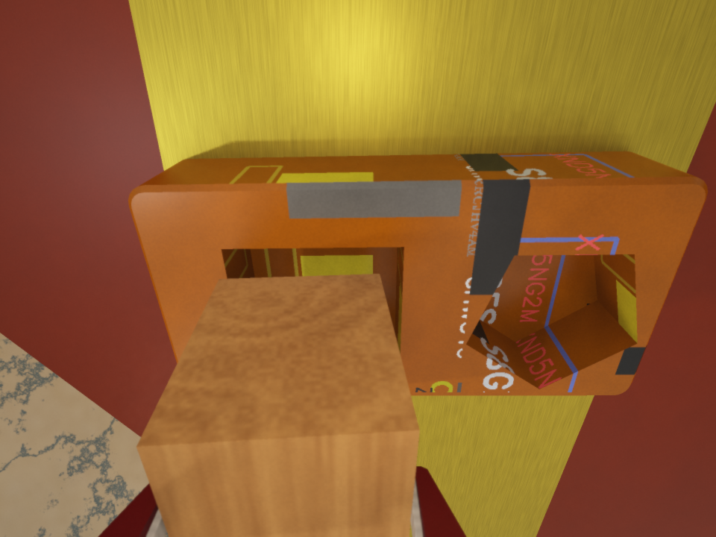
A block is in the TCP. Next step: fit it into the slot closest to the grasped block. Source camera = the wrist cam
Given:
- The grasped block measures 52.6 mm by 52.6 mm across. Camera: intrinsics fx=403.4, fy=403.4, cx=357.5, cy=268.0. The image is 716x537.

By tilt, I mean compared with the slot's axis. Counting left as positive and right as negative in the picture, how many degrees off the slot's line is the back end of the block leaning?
-5°
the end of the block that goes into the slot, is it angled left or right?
left
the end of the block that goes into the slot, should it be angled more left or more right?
right
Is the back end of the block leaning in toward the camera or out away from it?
toward
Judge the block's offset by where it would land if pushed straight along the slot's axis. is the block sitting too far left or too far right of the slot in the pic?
too far left
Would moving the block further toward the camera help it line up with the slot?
Yes
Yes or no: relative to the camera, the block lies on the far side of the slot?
Yes
